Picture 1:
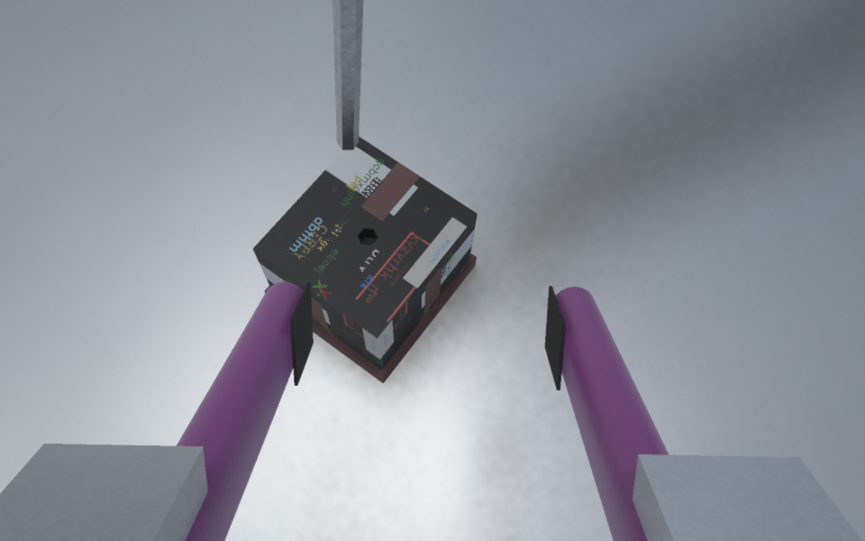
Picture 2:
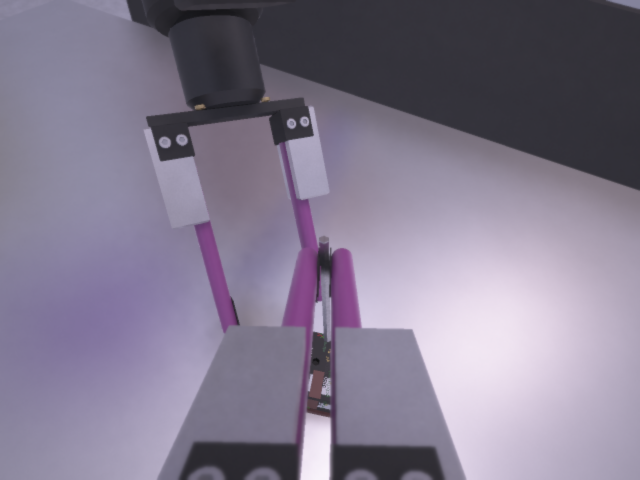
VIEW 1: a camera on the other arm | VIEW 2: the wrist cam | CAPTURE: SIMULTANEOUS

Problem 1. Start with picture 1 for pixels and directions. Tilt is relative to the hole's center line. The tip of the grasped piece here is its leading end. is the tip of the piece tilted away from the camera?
yes
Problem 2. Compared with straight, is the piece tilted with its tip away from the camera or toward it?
It's tilted with its tip away from the camera.
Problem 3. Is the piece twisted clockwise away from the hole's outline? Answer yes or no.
No
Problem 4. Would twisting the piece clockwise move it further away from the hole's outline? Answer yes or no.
No
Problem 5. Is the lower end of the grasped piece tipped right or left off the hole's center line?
Left
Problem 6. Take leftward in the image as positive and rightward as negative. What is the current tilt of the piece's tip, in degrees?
4°
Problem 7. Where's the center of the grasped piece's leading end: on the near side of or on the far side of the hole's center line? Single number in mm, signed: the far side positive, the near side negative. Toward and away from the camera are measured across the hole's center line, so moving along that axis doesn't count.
+2.3
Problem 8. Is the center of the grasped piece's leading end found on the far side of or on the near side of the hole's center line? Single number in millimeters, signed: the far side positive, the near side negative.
+2.3
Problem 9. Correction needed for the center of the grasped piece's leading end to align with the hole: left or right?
Right
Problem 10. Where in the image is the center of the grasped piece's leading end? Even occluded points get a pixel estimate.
(347, 142)
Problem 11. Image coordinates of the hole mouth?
(367, 236)
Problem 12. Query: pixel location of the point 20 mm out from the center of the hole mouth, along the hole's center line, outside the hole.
(362, 198)
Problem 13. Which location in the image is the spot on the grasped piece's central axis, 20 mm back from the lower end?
(347, 94)
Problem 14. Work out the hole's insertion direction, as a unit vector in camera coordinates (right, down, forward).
[-0.02, 0.39, 0.92]
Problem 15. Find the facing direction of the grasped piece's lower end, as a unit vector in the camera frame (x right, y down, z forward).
[-0.11, 0.27, 0.96]
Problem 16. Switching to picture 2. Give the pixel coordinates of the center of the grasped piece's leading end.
(327, 338)
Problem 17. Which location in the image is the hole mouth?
(316, 361)
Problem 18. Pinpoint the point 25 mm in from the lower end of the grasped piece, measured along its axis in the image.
(326, 315)
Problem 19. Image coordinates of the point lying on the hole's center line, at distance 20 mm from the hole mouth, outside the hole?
(319, 350)
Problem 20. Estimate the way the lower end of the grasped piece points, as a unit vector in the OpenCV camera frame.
[0.02, 0.67, 0.74]
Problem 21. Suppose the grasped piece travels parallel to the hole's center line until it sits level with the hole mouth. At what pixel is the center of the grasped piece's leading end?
(320, 363)
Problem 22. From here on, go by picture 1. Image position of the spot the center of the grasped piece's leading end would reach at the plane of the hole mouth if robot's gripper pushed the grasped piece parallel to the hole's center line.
(360, 229)
